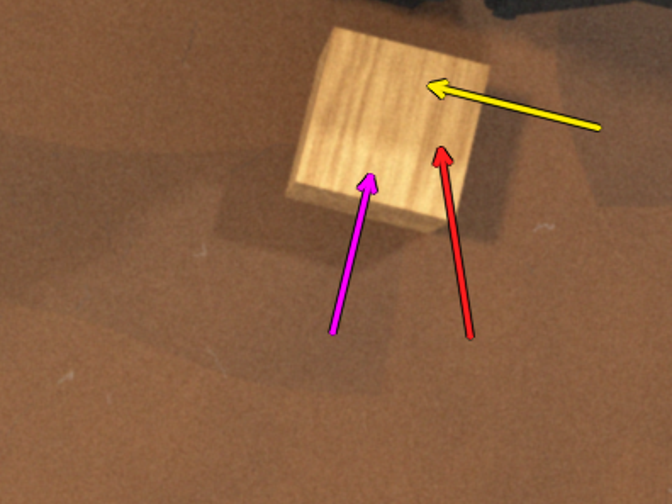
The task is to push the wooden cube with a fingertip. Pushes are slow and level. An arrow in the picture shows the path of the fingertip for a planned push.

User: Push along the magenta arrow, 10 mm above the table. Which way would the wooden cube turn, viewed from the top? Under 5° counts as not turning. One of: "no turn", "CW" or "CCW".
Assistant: no turn

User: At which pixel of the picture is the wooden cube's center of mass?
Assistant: (383, 134)

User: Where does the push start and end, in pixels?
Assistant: From (332, 332) to (370, 176)
